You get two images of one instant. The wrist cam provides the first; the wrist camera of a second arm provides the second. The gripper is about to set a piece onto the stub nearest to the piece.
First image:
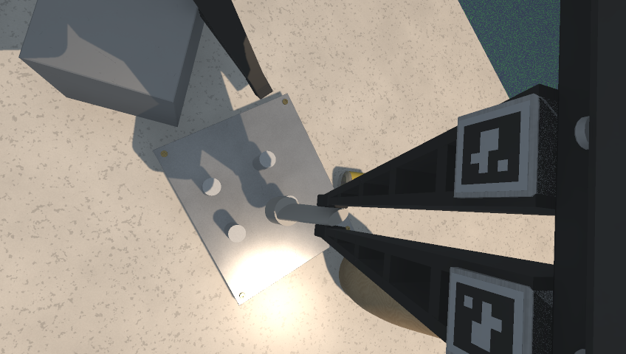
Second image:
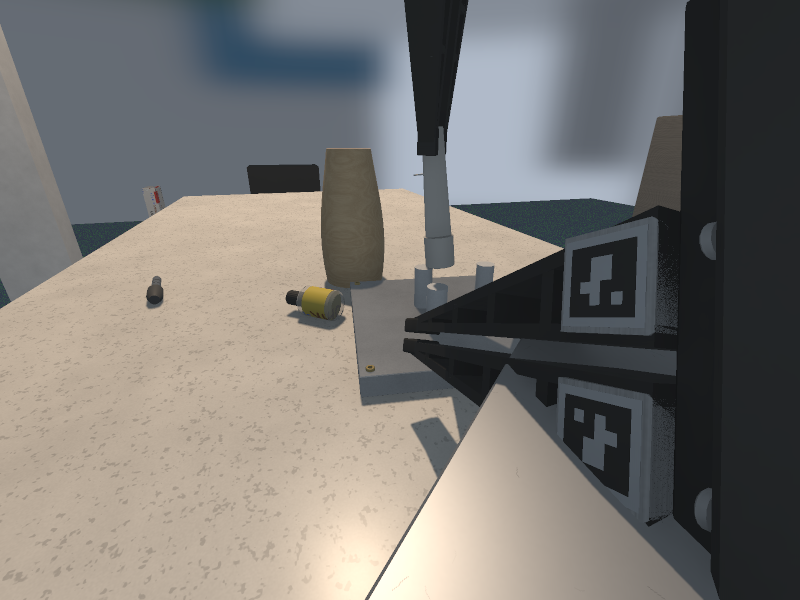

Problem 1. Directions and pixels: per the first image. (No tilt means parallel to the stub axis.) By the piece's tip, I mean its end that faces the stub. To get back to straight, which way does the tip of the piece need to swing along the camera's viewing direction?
Away from the camera

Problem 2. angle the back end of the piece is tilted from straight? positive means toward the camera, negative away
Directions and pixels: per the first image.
-6.1°

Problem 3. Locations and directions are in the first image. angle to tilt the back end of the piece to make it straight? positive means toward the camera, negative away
+6.1°

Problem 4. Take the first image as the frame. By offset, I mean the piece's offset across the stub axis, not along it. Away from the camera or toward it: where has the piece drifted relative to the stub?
Toward it

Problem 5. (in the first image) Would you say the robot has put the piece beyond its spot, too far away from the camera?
No

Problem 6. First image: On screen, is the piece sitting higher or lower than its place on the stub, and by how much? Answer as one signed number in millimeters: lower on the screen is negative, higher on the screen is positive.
-5 mm

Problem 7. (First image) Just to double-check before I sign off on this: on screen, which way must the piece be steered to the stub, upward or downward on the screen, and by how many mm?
Upward, 5 mm
